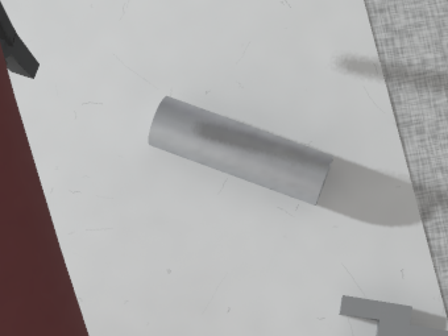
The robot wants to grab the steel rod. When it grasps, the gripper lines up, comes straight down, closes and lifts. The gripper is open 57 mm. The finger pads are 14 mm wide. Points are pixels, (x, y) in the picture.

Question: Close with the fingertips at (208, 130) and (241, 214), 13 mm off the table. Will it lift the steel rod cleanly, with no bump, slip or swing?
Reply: No.
